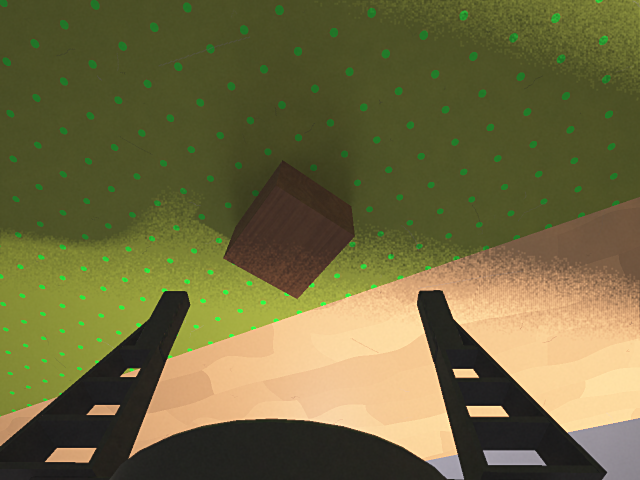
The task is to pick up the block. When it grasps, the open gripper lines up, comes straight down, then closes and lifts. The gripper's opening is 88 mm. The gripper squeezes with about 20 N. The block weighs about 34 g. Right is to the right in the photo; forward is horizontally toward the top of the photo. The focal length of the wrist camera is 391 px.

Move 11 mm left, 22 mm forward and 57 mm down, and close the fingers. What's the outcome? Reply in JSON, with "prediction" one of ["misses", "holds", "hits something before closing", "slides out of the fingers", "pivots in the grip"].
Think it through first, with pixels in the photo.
Open fingertips: [193, 184] and [377, 182]
Their height above the table: 6 mm
Way in: clear.
The fingers overlap it by 23 mm from their tips.
They meet a corner or a slope.
That's too steep for friction to hold.
Answer: {"prediction": "slides out of the fingers"}
